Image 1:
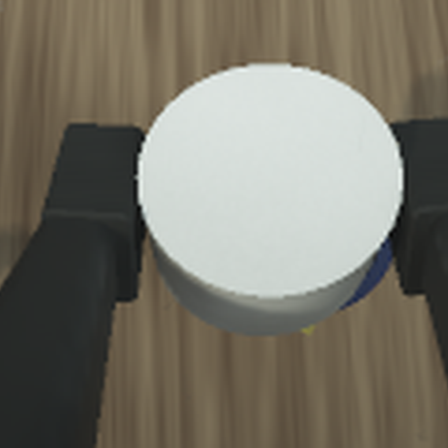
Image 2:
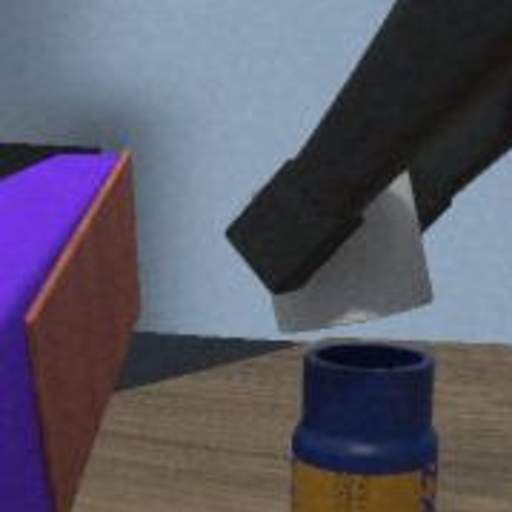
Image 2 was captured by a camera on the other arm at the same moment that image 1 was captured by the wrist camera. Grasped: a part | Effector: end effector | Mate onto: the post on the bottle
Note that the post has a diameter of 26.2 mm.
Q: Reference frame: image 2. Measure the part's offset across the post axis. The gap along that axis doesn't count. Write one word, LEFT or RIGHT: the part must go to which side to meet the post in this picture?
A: RIGHT
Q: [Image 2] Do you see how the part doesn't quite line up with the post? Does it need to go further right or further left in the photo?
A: It needs to go further right.
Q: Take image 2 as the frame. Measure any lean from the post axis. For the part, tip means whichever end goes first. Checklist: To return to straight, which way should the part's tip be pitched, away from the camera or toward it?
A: The tip should be pitched 6° away from the camera.
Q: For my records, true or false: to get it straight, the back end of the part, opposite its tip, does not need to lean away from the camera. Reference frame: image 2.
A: True
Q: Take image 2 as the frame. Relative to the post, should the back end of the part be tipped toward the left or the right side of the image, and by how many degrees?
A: Toward the right side, 14 degrees
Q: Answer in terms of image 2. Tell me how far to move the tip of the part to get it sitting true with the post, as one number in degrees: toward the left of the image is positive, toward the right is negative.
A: 14°
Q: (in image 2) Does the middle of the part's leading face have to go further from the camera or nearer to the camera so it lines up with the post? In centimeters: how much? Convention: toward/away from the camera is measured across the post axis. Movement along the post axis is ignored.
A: 0.7 cm further
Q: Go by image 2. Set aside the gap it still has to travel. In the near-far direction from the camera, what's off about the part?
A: It's too near the camera.
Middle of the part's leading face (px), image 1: (262, 237)
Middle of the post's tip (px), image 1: (309, 234)
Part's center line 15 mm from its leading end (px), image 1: (266, 205)
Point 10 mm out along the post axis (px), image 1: (316, 233)
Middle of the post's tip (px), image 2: (369, 356)
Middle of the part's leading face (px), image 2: (356, 316)
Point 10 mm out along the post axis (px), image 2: (371, 306)
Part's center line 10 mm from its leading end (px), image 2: (345, 264)
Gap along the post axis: 0.9 cm
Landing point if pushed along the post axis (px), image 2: (354, 363)
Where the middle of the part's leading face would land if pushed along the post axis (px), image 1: (259, 238)
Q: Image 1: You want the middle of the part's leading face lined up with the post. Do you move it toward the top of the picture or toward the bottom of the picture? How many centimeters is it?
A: 0.0 cm
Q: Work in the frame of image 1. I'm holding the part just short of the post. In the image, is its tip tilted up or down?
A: Down
